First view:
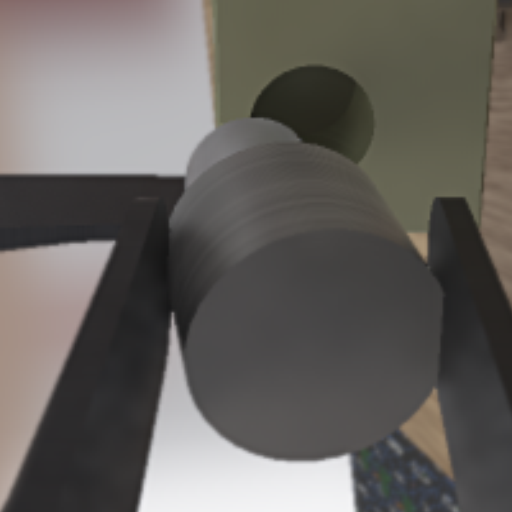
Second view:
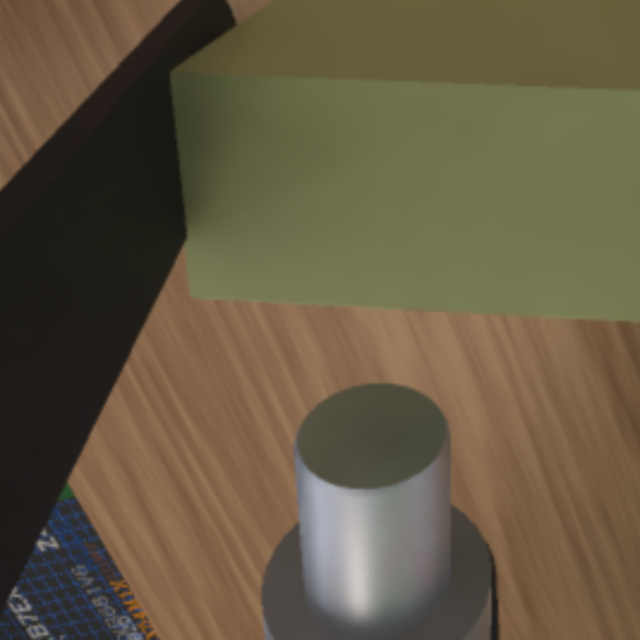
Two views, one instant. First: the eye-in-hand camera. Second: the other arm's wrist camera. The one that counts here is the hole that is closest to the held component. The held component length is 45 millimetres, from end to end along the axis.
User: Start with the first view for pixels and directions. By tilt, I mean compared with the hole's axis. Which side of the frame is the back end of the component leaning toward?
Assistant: Right
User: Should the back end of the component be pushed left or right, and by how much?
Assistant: Left, 6.3°
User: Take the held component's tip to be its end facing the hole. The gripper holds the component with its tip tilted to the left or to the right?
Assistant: The tip is tilted to the left.
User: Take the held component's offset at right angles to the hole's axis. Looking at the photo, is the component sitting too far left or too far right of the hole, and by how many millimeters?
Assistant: Too far left, 10 mm
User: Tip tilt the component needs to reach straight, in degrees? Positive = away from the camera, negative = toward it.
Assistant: +3.2°
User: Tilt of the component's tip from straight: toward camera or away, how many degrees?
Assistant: Toward, 3.2°
